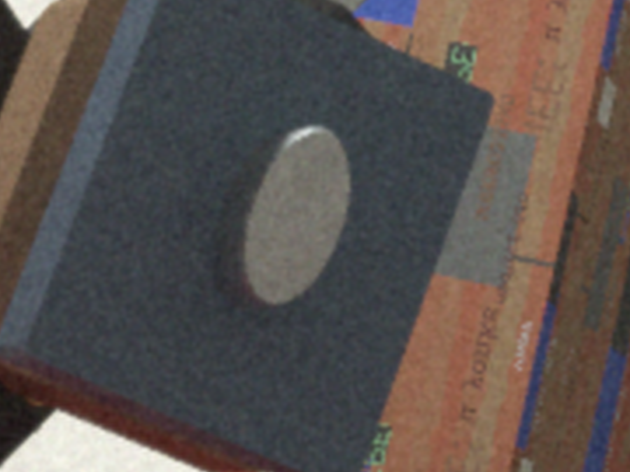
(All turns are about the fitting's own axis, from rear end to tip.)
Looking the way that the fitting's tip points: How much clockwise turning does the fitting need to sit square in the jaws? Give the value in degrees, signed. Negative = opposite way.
-24
